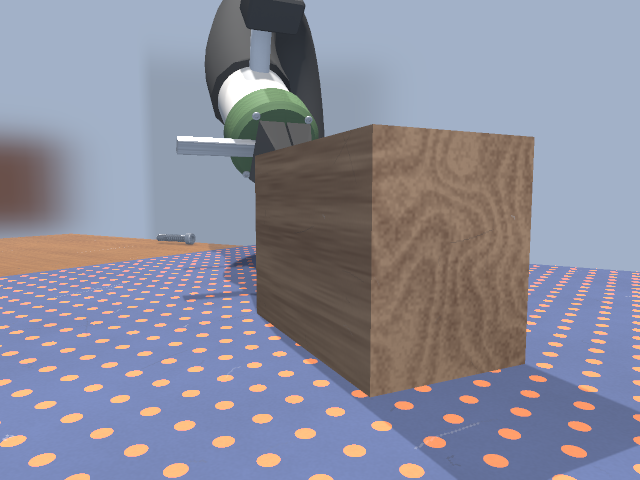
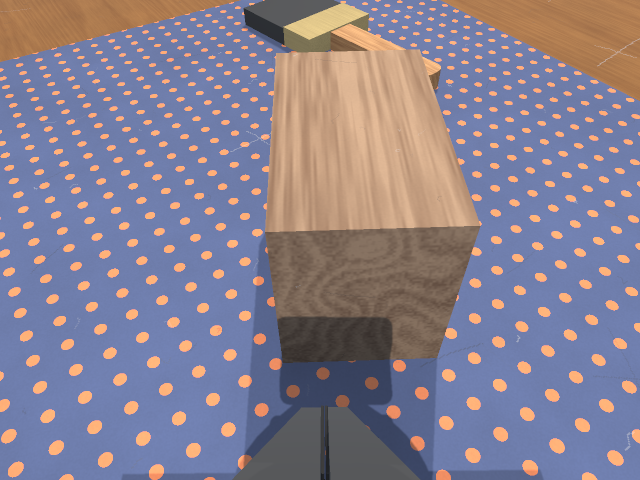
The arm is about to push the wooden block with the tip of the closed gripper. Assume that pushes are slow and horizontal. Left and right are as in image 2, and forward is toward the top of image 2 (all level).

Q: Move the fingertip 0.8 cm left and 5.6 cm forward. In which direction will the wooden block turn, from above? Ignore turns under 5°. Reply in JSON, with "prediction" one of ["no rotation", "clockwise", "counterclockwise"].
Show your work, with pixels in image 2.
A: The push goes from (324, 433) to (295, 249).
In image 2, it goes mostly up.
The center of mass is at (353, 200). Projected to the push's height, it's at (355, 169).
The push's line passes left of the center of mass.
Pushing up, left of the center of mass, turns it clockwise.
Answer: {"prediction": "clockwise"}
